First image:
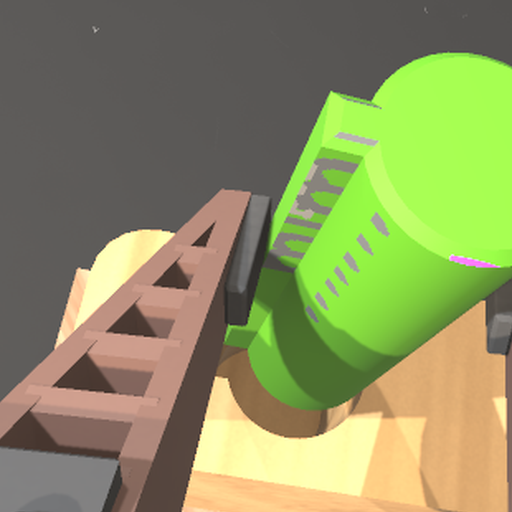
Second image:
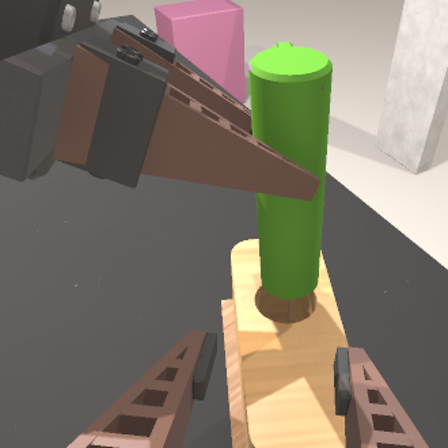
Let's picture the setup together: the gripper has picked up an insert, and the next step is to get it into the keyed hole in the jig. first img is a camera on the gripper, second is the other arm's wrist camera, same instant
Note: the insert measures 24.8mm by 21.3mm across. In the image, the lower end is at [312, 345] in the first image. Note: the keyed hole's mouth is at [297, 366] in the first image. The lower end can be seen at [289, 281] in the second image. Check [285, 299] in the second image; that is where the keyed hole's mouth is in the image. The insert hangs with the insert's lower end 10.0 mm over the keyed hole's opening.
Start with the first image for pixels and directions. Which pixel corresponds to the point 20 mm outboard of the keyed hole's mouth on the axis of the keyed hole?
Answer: [326, 333]
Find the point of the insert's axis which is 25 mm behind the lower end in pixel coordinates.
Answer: [348, 303]
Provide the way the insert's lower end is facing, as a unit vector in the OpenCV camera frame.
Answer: [-0.28, 0.39, 0.88]
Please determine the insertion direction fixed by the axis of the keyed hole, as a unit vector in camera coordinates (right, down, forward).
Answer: [-0.31, 0.43, 0.85]
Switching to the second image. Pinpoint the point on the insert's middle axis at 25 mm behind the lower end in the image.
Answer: [289, 226]
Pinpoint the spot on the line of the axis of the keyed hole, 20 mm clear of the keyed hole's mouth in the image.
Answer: [288, 261]
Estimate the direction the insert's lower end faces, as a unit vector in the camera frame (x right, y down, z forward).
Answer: [0.00, 0.66, 0.75]
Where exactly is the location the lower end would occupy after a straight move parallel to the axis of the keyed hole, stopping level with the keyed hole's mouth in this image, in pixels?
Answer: [288, 299]
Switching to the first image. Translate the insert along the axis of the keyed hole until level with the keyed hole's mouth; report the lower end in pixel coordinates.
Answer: [298, 361]
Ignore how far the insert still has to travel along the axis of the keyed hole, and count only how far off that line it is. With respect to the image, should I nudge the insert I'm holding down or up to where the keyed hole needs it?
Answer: down
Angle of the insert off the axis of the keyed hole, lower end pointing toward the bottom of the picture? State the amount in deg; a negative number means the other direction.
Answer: -2.7
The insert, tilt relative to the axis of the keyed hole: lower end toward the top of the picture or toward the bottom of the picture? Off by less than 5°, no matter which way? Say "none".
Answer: none
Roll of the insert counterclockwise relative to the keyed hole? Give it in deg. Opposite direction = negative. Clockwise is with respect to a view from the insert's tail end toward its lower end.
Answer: 0.0
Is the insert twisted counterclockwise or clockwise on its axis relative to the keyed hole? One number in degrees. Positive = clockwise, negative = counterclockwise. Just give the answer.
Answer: 0.0
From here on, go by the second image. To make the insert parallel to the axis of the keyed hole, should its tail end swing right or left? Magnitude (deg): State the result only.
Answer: right, 3.1°
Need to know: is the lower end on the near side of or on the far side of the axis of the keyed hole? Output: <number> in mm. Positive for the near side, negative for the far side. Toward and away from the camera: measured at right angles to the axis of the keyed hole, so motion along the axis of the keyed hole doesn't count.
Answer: 0
